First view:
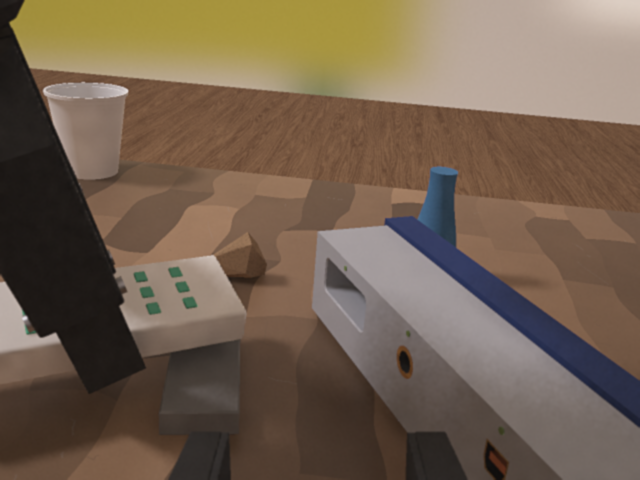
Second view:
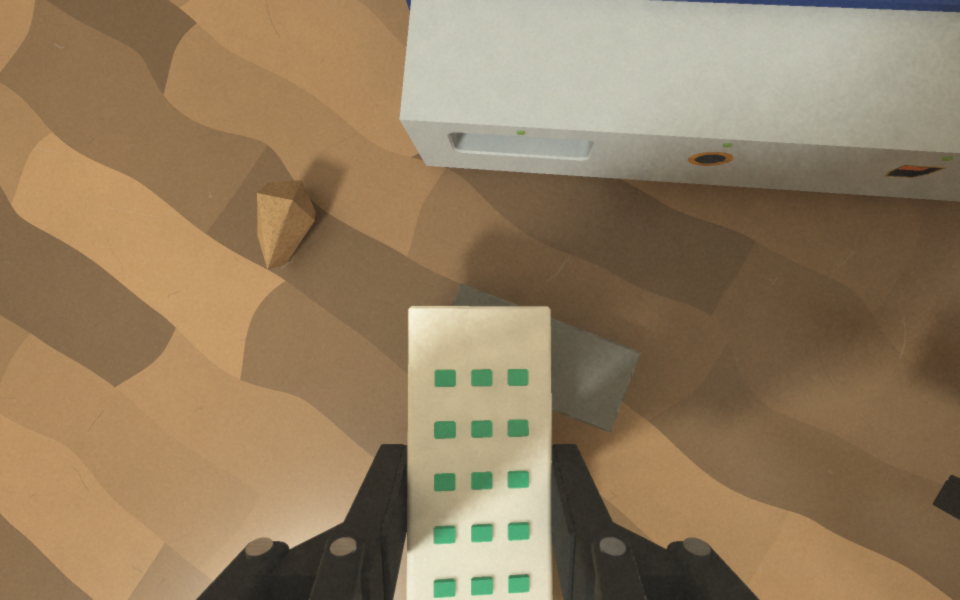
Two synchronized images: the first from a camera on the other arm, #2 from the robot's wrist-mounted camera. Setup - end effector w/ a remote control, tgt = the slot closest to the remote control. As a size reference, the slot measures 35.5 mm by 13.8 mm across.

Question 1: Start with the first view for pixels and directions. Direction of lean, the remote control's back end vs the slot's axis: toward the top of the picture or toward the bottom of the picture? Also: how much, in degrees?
2° down
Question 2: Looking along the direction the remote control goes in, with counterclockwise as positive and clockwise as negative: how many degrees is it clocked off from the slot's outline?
-11°
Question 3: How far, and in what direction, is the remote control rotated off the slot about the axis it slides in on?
11 degrees clockwise
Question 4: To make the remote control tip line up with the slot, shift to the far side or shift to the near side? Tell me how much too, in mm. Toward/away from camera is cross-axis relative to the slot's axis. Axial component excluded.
6 mm to the near side
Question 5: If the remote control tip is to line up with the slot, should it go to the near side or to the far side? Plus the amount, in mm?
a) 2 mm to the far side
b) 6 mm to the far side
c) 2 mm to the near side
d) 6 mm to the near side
d
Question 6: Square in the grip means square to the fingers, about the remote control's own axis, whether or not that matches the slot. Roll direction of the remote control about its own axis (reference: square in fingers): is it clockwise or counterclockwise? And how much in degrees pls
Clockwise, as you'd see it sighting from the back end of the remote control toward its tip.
7° clockwise
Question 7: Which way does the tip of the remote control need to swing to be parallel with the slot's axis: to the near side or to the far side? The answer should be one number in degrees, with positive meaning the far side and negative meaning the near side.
-5
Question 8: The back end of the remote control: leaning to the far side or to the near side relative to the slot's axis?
Near side
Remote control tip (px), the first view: [228, 295]
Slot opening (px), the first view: [343, 293]
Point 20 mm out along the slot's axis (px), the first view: [292, 299]
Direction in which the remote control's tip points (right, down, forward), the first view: [0.89, -0.11, 0.45]
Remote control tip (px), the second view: [478, 307]
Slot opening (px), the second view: [520, 147]
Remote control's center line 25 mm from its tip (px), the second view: [478, 407]
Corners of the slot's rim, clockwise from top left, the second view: [448, 132], [595, 141], [587, 160], [455, 151]
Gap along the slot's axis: 42 mm
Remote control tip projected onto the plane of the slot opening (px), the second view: [493, 144]
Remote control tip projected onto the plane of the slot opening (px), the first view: [336, 282]
